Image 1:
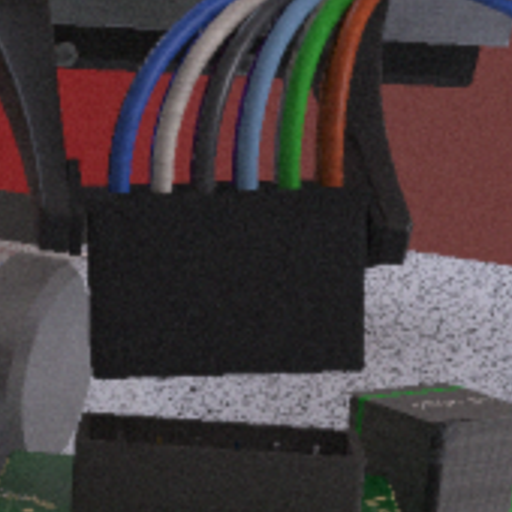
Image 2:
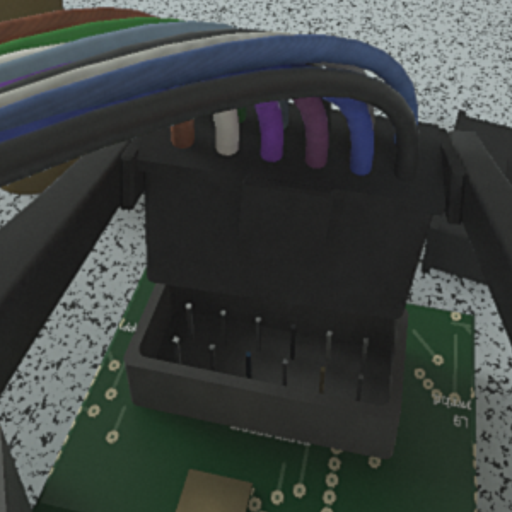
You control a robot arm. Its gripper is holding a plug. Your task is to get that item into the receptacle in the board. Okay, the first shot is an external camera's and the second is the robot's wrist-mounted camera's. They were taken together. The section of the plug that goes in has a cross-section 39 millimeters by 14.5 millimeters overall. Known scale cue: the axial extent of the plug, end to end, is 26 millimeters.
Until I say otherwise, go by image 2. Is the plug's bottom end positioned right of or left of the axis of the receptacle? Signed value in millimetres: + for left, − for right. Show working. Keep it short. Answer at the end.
Bottom at (280, 260), receptacle at (271, 334)
Gap along the axis ≈ 11.9 mm
Pushed straight in, it lands at (279, 306)
Its miss has a component of 7.9 px right
Scale that way ≈ 6.14 px/mm
Offset = 7.9 / 6.14 = 1.3 mm
So: -1.3
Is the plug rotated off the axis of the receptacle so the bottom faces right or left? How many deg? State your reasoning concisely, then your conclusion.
Bottom at (280, 260)
20 mm back along its center line: (292, 171)
If it were straight, that would be at (281, 168)
The difference has a component of 10.7 px right
At about 7.03 px/mm, that's 10.7 / 7.03 = 1.5 mm
Its tail end leans asin(1.5 / 20) = 4° that way, so its bottom points left
So: Left, 4°
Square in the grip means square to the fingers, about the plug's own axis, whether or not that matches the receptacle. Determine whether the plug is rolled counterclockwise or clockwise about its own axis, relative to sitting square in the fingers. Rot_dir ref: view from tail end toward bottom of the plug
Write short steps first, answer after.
Across its bottom, its midline runs from (157, 241) to (402, 278)
Square in the fingers, that would run from (155, 248) to (402, 271)
So it's rolled about 4° clockwise
So: Clockwise
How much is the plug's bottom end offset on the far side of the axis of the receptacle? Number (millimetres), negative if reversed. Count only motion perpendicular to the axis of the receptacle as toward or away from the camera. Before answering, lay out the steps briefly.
Image 2: bottom at (280, 260), receptacle at (271, 334)
Image 1: bottom at (223, 365), receptacle at (218, 435)
Let g be the gap along the axis, d the offset away from image 2's camera, and s the offset to the right in image 2
s ≈ 1.3 mm
In image 2 it looks 10.4 mm out along the axis: 0.53 g + 0.85 d - 0.01 s = 10.4
In image 1 it looks 10.3 mm out along the axis: 0.97 g - 0.24 d - 0.06 s = 10.3
Solving: g = 11.9 mm, d = 4.8 mm
So: +4.8
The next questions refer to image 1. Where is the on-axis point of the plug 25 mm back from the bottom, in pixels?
(222, 194)
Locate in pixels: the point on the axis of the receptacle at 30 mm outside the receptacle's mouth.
(233, 238)
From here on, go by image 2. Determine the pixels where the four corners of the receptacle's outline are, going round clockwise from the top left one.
(170, 272), (398, 315), (389, 407), (135, 355)
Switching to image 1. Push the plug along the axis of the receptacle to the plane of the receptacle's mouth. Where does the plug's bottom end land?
(218, 443)
